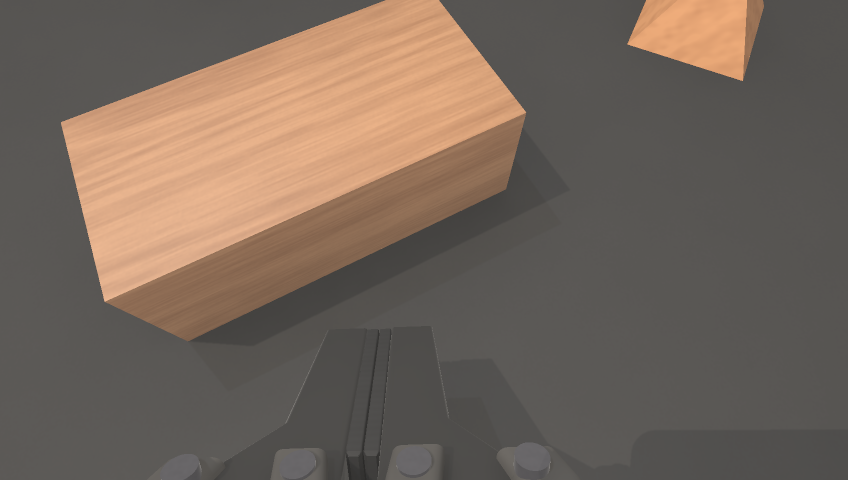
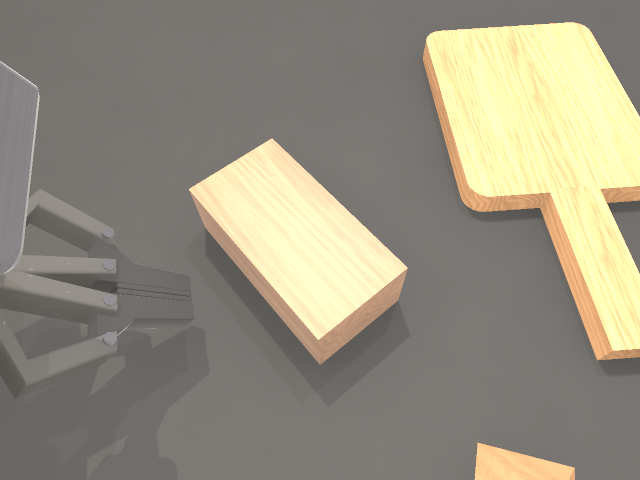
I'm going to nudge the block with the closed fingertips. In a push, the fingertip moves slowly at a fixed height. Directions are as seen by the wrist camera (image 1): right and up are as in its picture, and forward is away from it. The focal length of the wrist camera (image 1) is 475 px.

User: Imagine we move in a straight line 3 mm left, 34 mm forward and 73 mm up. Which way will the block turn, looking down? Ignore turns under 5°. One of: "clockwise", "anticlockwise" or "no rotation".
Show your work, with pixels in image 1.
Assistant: The push goes from (381, 347) to (381, 54).
In image 1, it goes mostly up.
The center of mass is at (309, 159). Projected to the push's height, it's at (302, 142).
The push's line passes right of the center of mass.
Pushing up, right of the center of mass, turns it counterclockwise.
Answer: anticlockwise
